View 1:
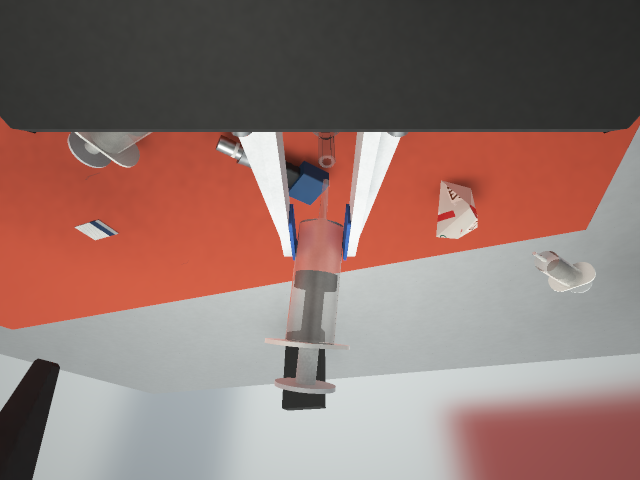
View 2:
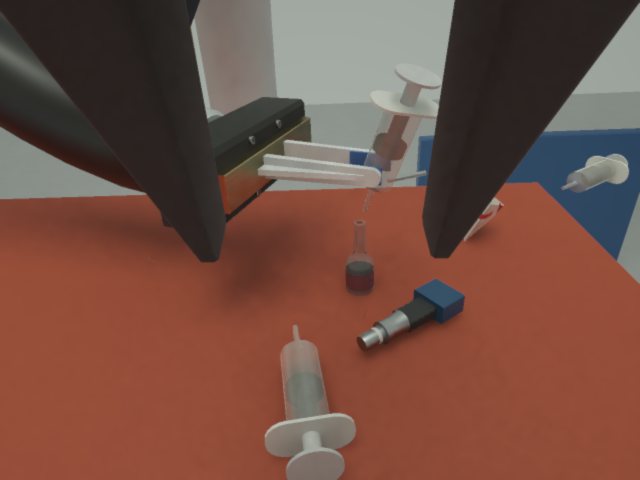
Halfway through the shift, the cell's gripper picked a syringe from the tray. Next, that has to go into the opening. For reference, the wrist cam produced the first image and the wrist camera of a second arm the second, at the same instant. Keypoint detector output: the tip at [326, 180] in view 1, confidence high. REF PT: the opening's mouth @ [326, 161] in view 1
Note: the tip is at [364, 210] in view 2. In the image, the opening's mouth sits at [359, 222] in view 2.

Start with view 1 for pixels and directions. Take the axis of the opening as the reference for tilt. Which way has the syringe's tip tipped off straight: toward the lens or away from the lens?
Toward the lens, by 20°.
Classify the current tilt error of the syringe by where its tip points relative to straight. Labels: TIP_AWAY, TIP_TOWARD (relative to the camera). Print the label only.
TIP_TOWARD
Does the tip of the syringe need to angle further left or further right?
Further left
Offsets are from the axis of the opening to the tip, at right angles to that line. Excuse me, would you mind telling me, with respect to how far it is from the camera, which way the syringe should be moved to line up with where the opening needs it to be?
Nearer the camera
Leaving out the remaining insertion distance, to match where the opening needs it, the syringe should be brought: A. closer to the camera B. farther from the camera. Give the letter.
A
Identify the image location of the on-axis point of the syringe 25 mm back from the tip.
[320, 234]
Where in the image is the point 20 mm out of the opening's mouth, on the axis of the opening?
[327, 194]
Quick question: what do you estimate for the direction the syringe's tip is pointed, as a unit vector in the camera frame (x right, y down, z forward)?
[0.10, -0.96, 0.26]
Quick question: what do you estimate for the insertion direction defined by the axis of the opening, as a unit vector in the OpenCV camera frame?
[0.00, -0.82, 0.58]
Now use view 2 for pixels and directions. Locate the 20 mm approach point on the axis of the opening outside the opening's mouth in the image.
[359, 192]
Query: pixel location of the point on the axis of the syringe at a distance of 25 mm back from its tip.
[377, 177]
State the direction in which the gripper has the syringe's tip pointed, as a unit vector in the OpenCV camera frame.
[-0.24, 0.72, 0.65]
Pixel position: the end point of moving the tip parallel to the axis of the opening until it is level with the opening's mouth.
[364, 223]
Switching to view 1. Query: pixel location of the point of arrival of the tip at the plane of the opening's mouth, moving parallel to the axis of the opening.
[326, 167]
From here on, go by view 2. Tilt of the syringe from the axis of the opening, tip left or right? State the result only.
left
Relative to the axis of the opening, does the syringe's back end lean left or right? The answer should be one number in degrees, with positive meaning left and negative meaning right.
-17
